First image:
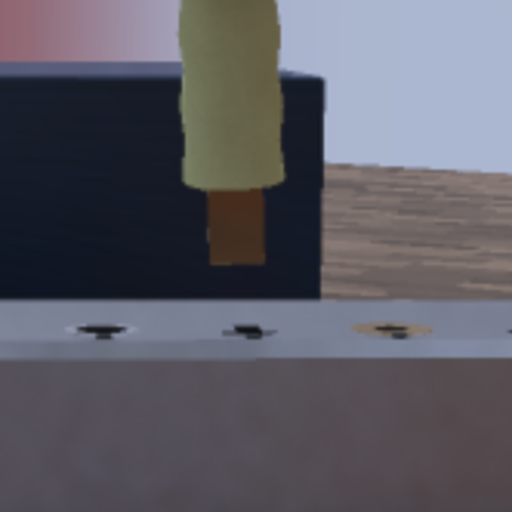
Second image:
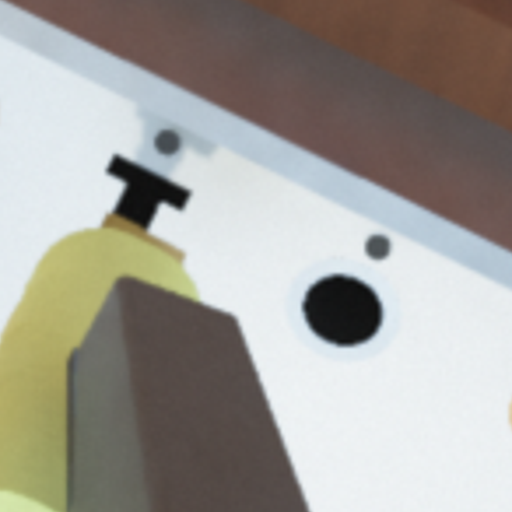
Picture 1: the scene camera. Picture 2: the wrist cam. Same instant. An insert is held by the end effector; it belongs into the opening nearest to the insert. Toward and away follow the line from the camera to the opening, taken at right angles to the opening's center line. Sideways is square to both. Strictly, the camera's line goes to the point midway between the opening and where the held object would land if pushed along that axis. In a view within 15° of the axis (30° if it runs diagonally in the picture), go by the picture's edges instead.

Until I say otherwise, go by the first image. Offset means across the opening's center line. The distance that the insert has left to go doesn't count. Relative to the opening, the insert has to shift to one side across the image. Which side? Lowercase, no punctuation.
right
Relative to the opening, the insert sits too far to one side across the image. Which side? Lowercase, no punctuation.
left
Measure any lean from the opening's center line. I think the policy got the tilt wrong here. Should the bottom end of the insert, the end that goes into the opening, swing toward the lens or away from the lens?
toward
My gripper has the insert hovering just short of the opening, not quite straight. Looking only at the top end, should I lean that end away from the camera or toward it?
Away from the camera.
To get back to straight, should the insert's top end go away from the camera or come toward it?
Away
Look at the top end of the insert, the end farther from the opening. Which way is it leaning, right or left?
Left
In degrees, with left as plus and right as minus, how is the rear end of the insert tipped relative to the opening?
+3°
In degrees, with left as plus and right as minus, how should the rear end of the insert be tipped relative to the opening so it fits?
-3°
